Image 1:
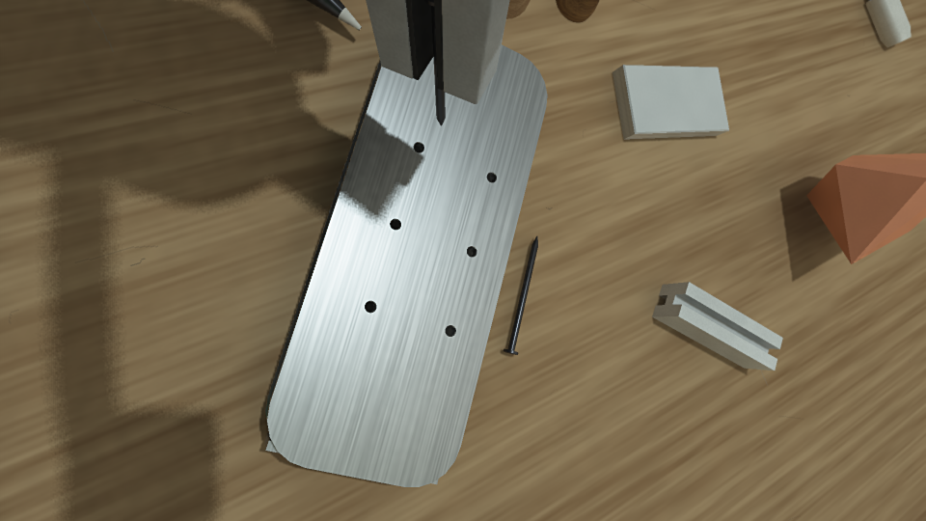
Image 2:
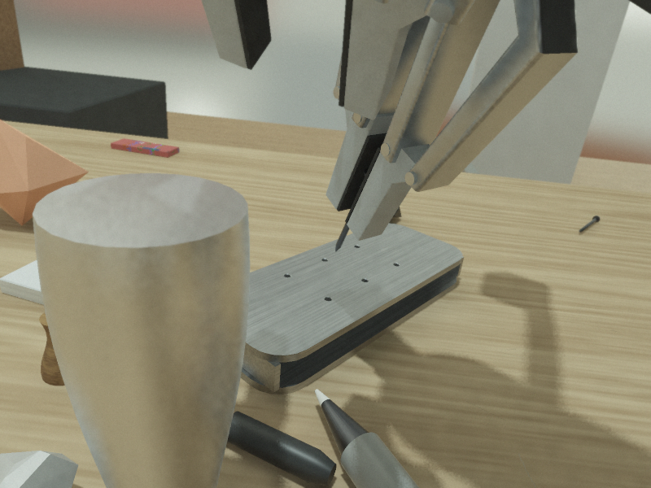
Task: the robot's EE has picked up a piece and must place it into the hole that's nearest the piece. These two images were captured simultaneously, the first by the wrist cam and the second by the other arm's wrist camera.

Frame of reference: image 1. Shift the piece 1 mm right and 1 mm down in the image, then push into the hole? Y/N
No. That move goes the wrong way. Swing the piece's rear end 20 degrees right and 15 degrees down in the image, pivoting on its lower end. Move the piece 1 mm right and 1 mm up in the image. Then push it straight in.
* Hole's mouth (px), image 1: (419, 147)
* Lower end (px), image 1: (441, 125)
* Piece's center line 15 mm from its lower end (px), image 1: (440, 94)
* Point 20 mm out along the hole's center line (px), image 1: (437, 128)
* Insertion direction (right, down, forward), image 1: [-0.37, 0.11, 0.92]
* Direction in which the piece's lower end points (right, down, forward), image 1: [-0.02, 0.36, 0.93]
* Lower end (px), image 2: (335, 251)
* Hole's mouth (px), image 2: (328, 298)
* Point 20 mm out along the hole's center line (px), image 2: (332, 263)
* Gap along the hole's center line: 26 mm
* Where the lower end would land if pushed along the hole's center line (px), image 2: (330, 298)
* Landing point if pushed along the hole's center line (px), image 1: (417, 150)
